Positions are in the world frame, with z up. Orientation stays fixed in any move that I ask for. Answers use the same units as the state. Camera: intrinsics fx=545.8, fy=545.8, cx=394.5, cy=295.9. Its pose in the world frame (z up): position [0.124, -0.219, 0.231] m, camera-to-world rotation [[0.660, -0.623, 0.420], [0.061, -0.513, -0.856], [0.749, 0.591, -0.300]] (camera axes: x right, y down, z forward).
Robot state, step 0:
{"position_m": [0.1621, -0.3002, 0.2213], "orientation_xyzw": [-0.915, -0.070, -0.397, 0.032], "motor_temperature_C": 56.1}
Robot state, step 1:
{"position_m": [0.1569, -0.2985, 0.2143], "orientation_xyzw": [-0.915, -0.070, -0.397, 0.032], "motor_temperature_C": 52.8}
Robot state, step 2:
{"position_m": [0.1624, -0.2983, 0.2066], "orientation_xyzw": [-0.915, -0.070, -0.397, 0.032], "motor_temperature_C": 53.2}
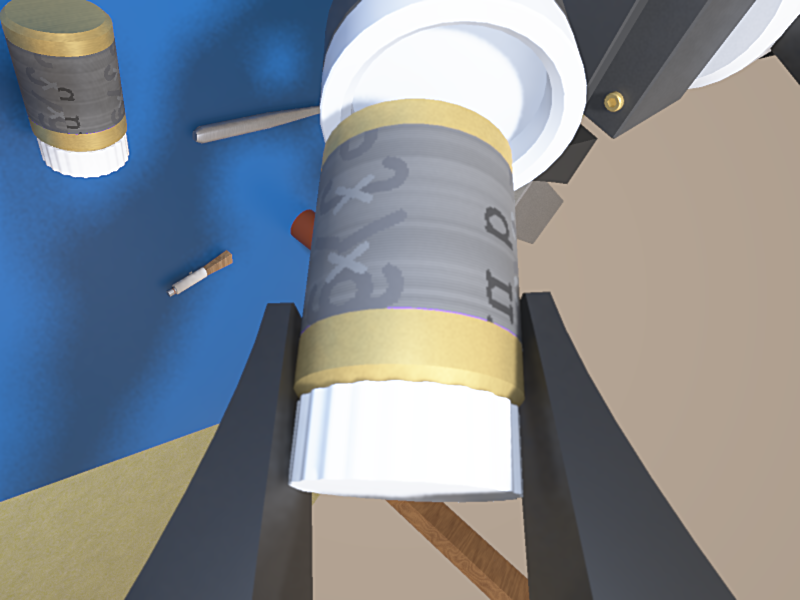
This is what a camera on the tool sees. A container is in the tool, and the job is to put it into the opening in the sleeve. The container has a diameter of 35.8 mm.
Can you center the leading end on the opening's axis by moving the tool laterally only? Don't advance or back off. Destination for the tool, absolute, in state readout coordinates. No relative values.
[0.1665, -0.2930, 0.2111]
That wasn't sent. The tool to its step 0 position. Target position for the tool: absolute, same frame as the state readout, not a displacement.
[0.1621, -0.3002, 0.2213]
